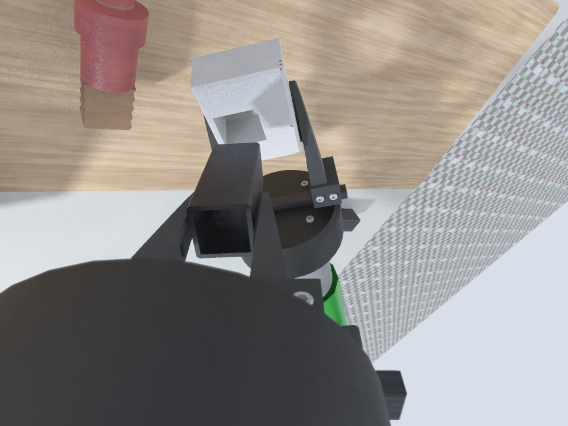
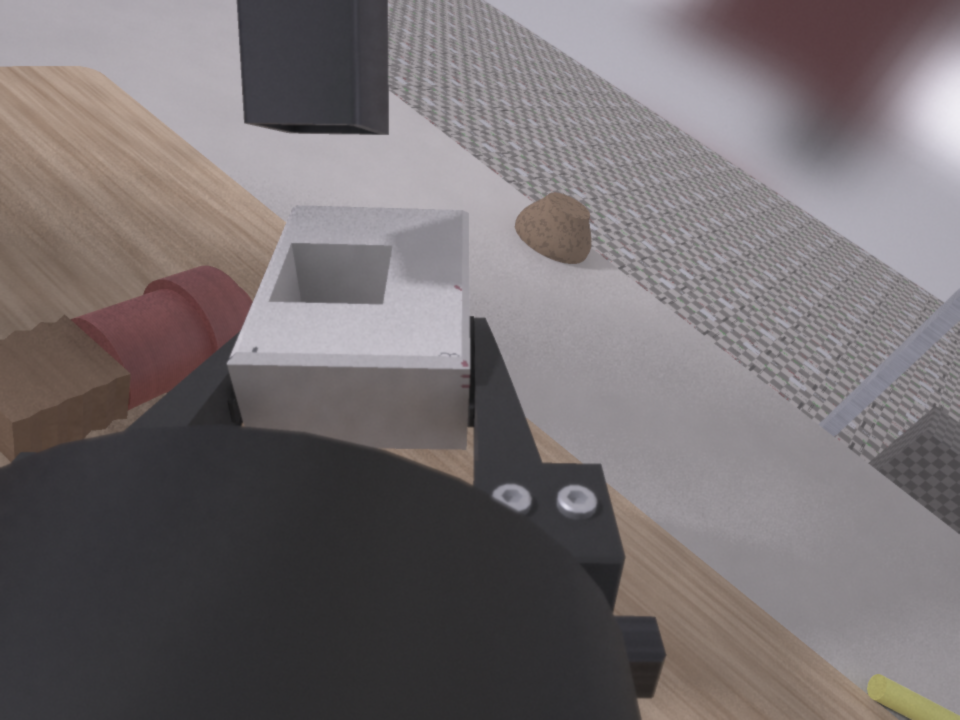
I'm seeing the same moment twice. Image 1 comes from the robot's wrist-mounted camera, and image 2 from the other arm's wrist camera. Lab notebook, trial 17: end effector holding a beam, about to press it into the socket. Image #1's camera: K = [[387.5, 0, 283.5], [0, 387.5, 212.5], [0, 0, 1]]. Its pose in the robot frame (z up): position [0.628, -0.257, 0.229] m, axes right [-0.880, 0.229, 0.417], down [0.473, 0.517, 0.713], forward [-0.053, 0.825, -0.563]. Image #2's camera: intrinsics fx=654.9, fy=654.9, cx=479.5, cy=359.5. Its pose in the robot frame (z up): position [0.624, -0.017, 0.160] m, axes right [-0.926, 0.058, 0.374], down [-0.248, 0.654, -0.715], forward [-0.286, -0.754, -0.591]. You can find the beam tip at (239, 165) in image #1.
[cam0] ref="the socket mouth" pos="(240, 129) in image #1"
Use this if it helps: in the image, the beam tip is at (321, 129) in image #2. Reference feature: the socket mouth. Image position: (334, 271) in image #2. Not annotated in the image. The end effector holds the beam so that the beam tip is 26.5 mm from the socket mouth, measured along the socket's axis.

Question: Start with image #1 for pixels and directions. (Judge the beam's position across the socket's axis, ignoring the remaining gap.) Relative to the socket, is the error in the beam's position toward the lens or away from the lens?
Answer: Toward the lens
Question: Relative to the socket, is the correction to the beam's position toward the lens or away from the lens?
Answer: Away from the lens
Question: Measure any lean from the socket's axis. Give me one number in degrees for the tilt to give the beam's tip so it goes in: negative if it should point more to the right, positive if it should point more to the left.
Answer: +7°
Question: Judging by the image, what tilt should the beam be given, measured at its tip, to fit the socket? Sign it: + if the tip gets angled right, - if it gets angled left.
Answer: -7°
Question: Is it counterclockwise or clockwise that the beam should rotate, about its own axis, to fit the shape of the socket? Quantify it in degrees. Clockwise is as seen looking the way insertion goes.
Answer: Counterclockwise, 9°
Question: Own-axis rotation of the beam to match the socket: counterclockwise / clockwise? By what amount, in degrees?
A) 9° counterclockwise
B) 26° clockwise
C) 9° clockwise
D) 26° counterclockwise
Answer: A
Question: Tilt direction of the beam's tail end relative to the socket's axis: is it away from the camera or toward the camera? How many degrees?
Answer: Toward, 26°
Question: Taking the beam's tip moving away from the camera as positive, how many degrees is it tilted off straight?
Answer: 26°
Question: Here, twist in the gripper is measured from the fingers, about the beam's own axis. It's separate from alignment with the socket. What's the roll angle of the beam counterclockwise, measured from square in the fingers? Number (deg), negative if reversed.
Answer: 4
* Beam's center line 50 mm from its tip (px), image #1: (223, 227)
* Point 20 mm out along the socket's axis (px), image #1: (242, 160)
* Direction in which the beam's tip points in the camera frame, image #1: [0.00, -0.51, 0.86]
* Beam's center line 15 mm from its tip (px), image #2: (318, 36)
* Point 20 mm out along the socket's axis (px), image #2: (322, 176)
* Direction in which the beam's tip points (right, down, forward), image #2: [-0.03, 0.97, 0.25]
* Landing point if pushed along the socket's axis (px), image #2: (336, 258)
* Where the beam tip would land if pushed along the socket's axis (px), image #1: (237, 122)
